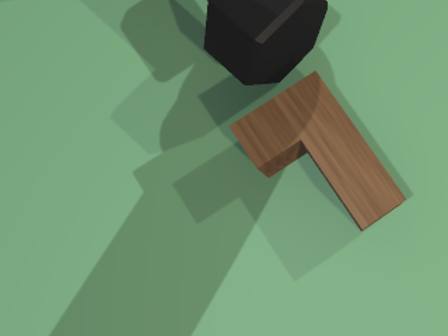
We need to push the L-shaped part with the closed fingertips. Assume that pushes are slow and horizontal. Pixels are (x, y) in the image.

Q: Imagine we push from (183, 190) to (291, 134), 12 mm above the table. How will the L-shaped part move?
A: It slides, and turns clockwise by about 20° (seen from above).
